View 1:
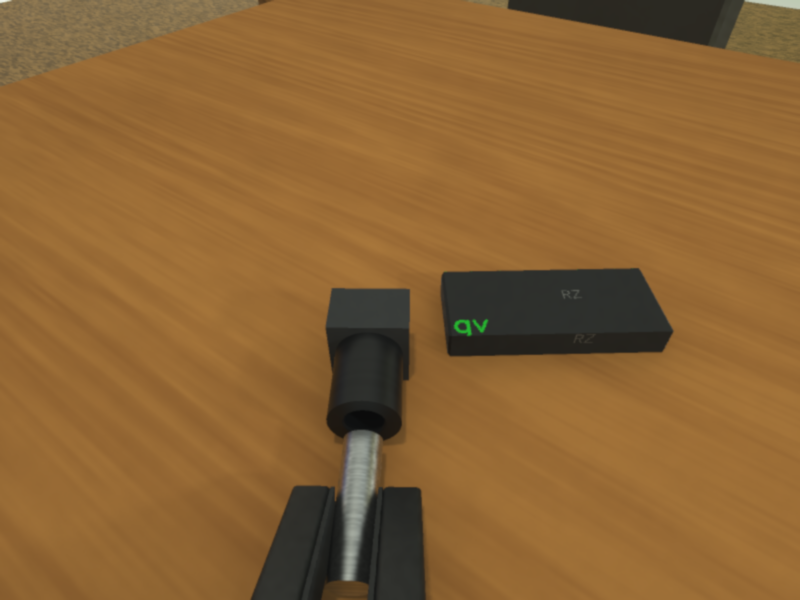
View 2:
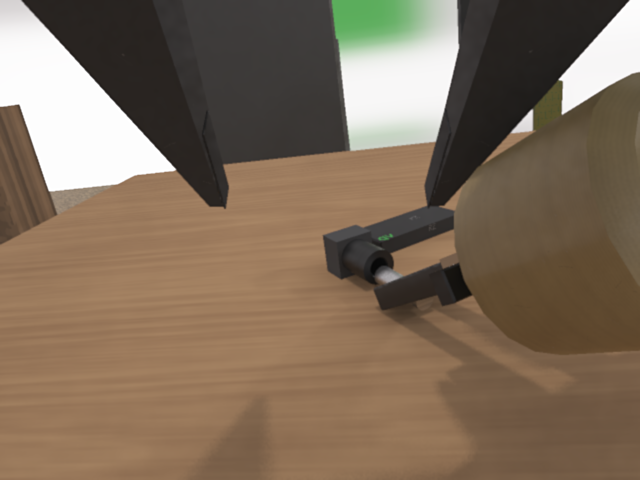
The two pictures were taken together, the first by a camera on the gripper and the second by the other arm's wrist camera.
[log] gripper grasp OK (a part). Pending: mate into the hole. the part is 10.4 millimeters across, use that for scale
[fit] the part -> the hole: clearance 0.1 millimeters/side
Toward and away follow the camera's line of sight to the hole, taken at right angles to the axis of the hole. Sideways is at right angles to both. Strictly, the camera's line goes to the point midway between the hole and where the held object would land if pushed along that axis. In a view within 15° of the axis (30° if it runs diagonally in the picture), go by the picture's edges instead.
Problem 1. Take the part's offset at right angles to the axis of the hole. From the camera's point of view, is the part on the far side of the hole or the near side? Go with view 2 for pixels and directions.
The far side
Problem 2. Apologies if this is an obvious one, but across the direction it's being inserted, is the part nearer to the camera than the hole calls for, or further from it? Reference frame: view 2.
further
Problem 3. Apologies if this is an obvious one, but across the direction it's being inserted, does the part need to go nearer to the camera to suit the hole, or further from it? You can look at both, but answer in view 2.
nearer
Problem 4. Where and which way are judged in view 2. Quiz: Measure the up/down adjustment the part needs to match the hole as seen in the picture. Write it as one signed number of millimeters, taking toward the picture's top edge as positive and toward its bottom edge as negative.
+3 mm
